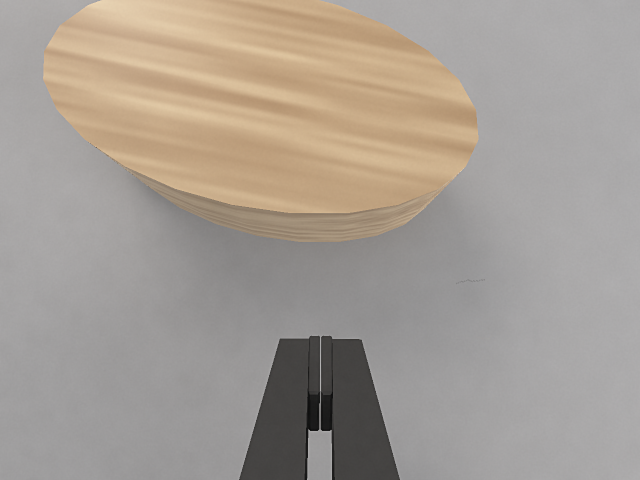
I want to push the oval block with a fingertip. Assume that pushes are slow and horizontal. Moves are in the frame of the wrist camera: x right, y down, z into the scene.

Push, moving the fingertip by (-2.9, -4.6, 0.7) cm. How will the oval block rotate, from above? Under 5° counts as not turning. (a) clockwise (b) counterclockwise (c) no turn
a

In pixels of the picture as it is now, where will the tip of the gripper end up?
(197, 151)

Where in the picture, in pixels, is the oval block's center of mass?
(268, 130)

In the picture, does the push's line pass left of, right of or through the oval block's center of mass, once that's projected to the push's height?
Left of it

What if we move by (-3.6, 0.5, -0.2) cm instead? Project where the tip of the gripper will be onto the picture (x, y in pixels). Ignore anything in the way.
(155, 381)

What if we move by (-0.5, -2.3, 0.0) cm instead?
(299, 253)
